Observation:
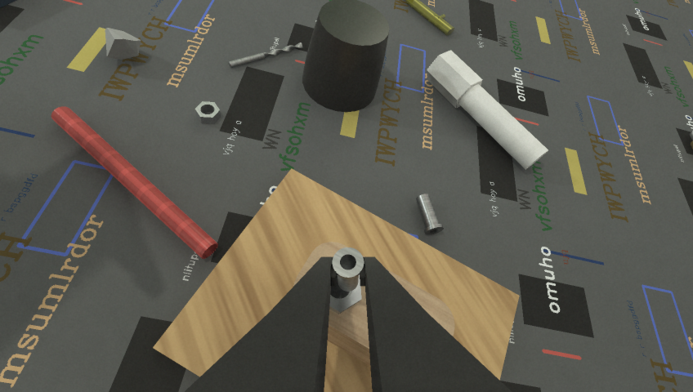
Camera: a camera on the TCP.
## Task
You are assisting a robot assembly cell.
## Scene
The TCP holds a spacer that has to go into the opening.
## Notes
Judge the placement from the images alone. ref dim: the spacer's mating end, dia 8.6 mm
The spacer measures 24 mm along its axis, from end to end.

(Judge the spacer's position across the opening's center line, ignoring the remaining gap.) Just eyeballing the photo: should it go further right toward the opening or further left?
It should go further left.
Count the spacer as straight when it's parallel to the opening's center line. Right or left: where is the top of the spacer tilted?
left
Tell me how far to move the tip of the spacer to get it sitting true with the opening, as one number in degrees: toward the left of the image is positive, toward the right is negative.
12°
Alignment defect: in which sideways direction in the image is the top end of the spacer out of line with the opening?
Left
